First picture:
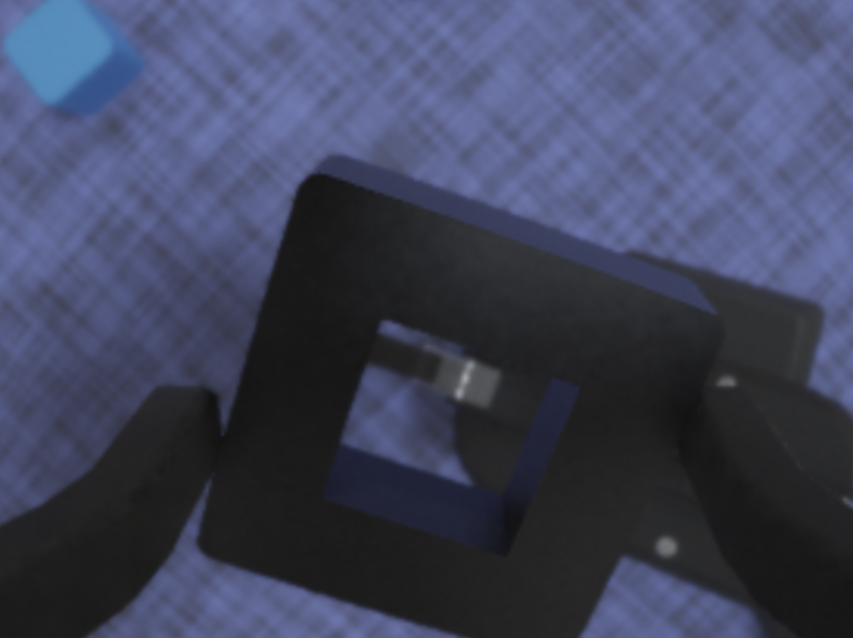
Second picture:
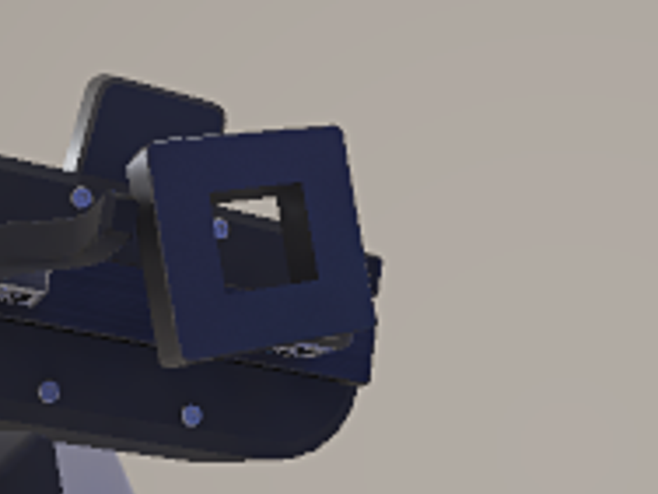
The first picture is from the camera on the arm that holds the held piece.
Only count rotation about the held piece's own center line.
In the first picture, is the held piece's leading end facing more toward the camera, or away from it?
away
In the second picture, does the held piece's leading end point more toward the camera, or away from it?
toward
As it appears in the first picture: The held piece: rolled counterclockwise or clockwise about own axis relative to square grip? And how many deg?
clockwise, 19.9°
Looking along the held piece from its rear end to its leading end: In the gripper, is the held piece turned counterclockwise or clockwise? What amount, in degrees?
clockwise, 19.9°
